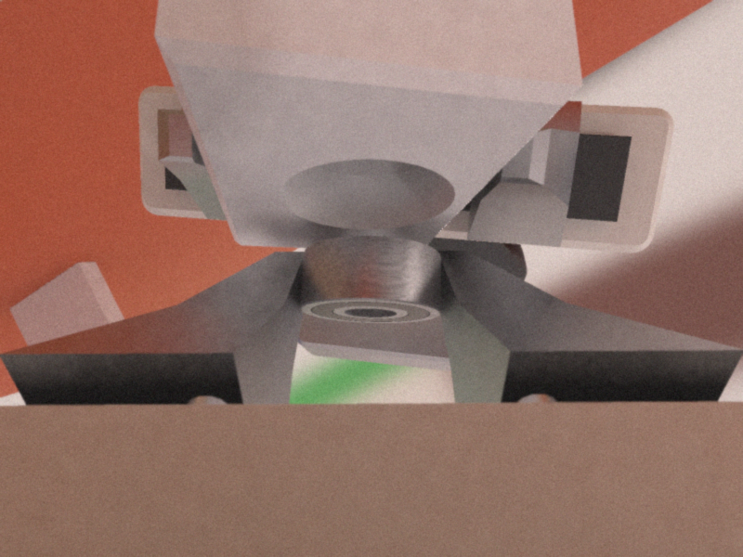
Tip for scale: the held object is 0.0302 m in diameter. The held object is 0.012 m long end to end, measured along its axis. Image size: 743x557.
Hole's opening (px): [367, 200]
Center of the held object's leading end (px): [372, 258]
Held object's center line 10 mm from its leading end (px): [370, 302]
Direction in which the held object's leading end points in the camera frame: [0.03, -0.97, 0.24]
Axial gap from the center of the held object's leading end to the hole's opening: 4.9 mm
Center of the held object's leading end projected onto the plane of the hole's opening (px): [372, 237]
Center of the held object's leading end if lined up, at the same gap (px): [367, 226]

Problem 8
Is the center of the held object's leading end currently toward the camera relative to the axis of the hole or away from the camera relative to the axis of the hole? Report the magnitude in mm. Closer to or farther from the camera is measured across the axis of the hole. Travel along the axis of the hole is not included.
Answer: Away, 20.8 mm

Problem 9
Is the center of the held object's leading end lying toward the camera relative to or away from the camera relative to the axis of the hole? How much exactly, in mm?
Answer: Away, 20.8 mm

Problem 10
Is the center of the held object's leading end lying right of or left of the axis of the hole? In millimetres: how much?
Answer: Right, 0.8 mm

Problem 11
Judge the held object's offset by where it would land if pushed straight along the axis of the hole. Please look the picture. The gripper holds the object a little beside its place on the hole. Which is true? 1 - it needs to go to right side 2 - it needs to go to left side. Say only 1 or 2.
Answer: 2

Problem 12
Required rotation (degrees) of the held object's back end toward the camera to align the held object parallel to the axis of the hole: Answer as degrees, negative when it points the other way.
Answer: -1

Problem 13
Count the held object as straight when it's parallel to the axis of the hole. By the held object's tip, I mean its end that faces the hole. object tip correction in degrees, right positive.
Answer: -2

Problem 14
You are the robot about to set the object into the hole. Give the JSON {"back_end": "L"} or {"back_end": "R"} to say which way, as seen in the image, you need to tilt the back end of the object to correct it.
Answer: {"back_end": "R"}
